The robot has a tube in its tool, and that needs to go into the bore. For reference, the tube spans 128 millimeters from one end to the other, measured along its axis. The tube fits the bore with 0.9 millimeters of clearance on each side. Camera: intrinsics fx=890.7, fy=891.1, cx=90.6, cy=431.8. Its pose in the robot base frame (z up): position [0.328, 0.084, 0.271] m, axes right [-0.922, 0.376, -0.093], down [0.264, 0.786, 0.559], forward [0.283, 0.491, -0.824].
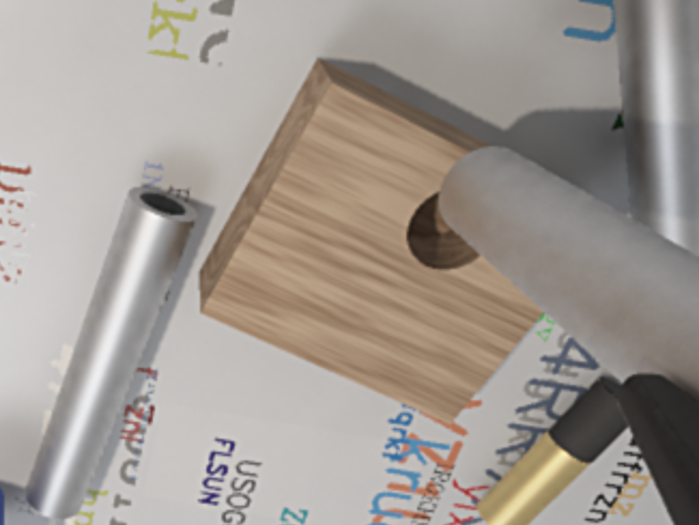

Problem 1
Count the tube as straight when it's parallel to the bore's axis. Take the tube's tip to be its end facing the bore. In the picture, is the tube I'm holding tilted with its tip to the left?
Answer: Yes
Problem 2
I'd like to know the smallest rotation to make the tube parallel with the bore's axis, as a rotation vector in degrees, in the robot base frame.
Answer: [-3, 5, 0]
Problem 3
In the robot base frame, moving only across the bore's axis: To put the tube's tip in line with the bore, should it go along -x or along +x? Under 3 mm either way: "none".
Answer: +x
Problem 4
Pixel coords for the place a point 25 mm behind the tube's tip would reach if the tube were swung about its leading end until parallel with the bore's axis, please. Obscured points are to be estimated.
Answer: [513, 228]
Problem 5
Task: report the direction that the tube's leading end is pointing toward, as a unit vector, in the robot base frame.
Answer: [0.09, 0.05, -0.99]
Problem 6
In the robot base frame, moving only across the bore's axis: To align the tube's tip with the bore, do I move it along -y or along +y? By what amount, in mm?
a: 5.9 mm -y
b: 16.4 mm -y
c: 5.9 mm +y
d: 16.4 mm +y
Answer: d
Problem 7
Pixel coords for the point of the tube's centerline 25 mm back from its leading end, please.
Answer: [522, 220]
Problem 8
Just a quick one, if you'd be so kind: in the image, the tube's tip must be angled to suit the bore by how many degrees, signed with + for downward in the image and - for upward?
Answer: -5°
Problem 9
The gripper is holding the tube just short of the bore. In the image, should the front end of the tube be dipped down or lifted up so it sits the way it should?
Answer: up
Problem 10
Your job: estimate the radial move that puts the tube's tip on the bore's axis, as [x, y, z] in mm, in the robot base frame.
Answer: [6.4, 16.4, 0.0]
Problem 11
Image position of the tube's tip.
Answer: [484, 192]
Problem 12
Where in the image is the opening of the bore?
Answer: [451, 229]
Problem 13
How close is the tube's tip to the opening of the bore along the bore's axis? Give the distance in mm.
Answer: 19.6 mm
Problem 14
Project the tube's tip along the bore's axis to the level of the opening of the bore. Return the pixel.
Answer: [465, 168]
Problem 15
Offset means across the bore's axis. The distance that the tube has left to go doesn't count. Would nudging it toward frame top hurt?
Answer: Yes
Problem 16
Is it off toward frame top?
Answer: Yes
